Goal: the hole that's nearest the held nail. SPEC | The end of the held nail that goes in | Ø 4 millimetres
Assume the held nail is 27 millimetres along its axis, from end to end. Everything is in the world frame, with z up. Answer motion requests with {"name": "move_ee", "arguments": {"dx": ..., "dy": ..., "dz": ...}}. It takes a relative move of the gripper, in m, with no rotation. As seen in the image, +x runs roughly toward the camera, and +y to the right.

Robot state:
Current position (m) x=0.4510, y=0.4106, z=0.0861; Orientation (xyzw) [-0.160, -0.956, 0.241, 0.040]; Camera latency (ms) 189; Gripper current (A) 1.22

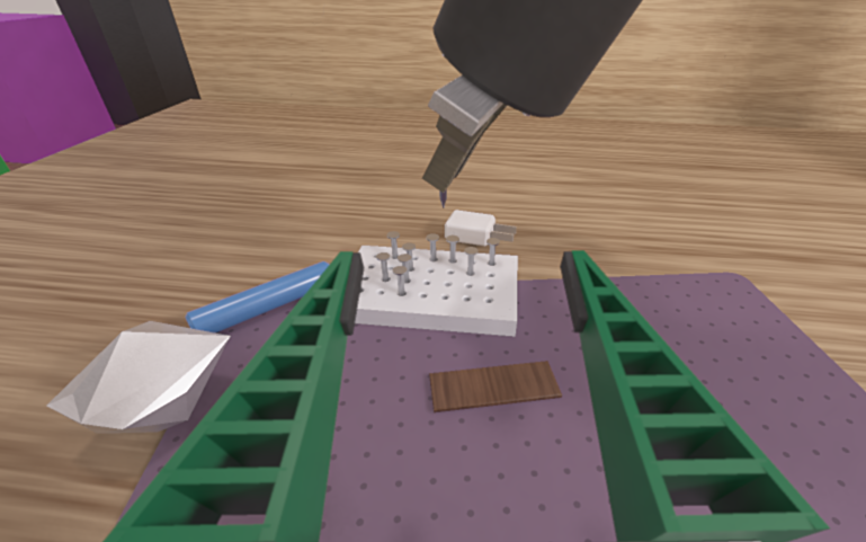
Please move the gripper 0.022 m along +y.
{"name": "move_ee", "arguments": {"dx": 0.0000, "dy": 0.0220, "dz": 0.0000}}

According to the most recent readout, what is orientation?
[-0.160, -0.956, 0.241, 0.040]

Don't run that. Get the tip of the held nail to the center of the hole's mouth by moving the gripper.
{"name": "move_ee", "arguments": {"dx": 0.0000, "dy": 0.0001, "dz": -0.0602}}
